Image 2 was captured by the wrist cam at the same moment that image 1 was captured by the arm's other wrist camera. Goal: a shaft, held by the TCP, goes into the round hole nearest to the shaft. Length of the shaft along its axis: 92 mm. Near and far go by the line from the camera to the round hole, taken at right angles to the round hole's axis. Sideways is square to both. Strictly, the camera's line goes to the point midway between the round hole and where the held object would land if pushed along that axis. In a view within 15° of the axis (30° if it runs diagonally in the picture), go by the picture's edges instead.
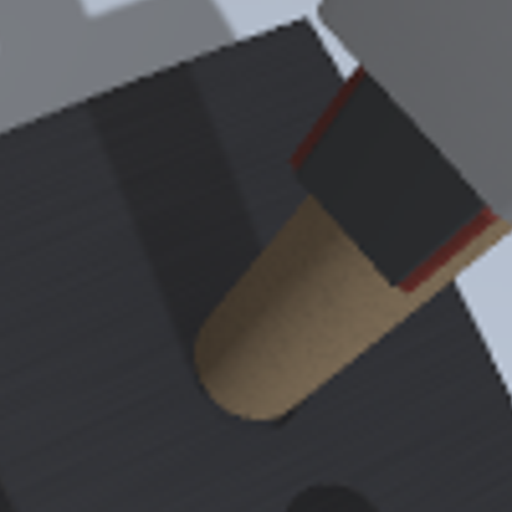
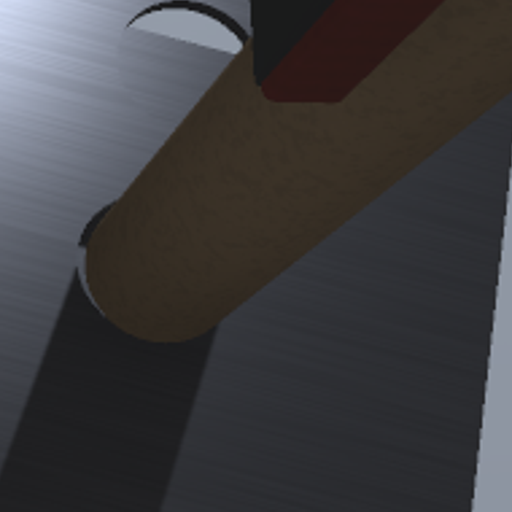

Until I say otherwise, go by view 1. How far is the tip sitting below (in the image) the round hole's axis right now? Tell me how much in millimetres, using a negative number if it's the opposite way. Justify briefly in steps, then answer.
Tip at (253, 359), round hole at (253, 372)
Gap along the axis ≈ 3.0 mm
Pushed straight in, it lands at (247, 363)
Its miss has a component of 8.8 px up in the image
Scale that way ≈ 6.09 px/mm
Offset = 8.8 / 6.09 = 1.4 mm
Final answer: -1.4

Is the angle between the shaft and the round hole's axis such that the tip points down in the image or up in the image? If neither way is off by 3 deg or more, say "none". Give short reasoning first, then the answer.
Tip at (253, 359)
30 mm back along its center line: (321, 293)
If it were straight, that would be at (324, 311)
The difference has a component of 18.8 px up in the image
At about 7.12 px/mm, that's 18.8 / 7.12 = 2.6 mm
Its tail end leans asin(2.6 / 30) = 5° that way, so its tip points down in the image
Final answer: Down
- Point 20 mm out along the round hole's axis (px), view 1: (298, 344)
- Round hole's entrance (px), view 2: (152, 265)
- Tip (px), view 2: (161, 268)
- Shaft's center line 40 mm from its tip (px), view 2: (296, 135)
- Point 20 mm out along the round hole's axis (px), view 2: (217, 195)
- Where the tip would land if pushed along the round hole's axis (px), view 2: (152, 278)

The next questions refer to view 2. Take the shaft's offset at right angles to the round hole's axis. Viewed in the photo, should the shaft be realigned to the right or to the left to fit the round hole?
Left

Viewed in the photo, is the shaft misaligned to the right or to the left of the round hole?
Right
